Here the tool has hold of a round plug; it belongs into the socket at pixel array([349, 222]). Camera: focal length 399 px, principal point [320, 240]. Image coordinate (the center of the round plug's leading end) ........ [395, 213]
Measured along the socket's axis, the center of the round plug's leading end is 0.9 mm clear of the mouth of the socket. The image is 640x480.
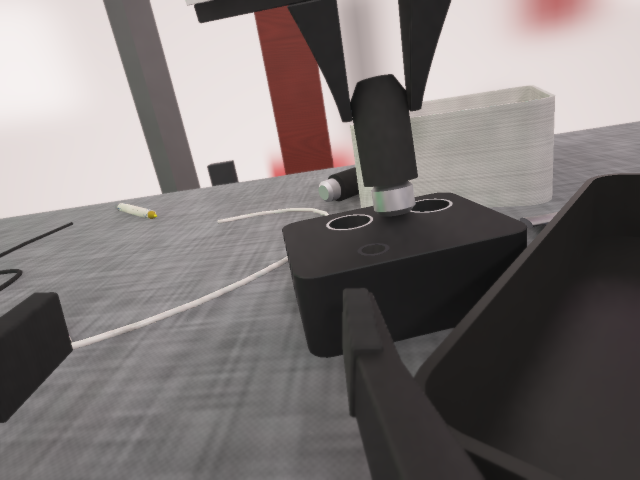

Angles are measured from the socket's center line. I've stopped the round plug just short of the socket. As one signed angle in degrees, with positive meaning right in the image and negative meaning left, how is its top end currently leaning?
-2°
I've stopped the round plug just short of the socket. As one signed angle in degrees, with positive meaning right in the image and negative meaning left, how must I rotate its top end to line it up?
2°
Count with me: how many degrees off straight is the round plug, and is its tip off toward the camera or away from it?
7 degrees, toward the camera.
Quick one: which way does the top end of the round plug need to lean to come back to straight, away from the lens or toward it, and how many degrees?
Toward the lens, 7°
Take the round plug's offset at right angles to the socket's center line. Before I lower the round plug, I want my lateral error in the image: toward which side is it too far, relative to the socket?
The right.
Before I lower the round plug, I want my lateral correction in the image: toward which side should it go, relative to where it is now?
The left.
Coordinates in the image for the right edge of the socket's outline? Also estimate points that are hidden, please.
[370, 219]
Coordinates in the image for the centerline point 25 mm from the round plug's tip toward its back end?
[386, 155]
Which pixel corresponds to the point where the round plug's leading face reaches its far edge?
[394, 210]
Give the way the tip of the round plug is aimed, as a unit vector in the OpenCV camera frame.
[0.19, 0.96, 0.21]
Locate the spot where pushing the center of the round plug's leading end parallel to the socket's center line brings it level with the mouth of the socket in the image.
[395, 215]
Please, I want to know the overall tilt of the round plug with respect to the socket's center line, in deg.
7
